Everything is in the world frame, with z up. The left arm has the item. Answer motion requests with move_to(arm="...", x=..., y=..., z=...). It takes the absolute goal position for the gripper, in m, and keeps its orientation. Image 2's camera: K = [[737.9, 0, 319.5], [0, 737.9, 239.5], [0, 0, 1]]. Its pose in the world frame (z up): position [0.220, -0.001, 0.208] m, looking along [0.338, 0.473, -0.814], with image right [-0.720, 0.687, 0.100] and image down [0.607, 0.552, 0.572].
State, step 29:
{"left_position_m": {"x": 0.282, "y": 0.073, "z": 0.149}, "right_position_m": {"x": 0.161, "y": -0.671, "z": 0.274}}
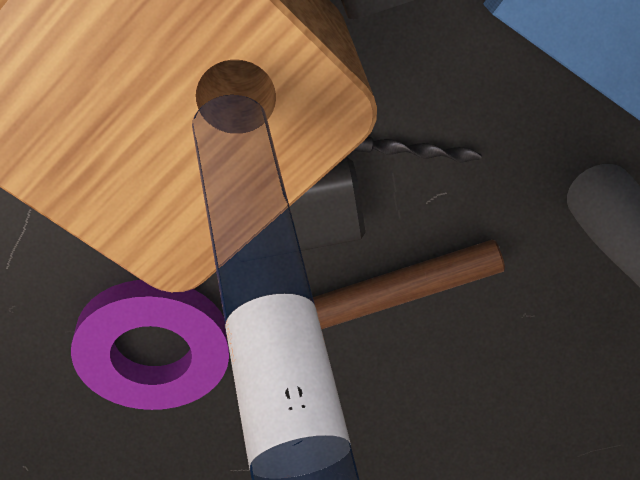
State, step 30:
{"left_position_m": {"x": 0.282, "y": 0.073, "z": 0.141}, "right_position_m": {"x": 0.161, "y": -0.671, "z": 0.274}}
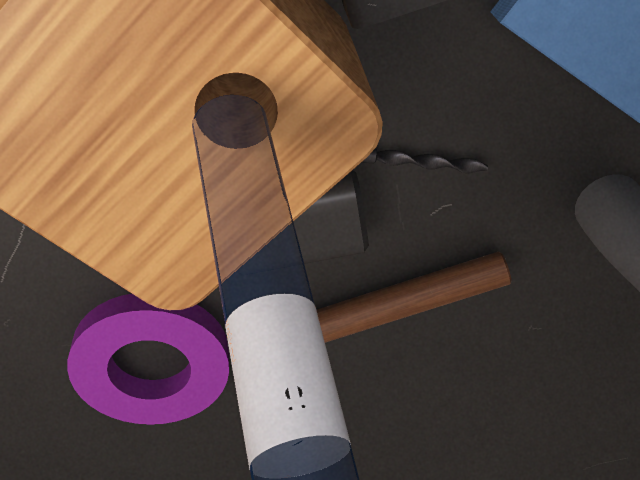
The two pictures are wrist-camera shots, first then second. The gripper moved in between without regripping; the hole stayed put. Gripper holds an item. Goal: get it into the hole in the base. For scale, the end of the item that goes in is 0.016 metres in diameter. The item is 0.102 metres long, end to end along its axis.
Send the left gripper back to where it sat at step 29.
move_to(arm="left", x=0.282, y=0.073, z=0.149)
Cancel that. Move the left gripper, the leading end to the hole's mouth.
move_to(arm="left", x=0.281, y=0.074, z=0.137)
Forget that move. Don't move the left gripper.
move_to(arm="left", x=0.282, y=0.073, z=0.141)
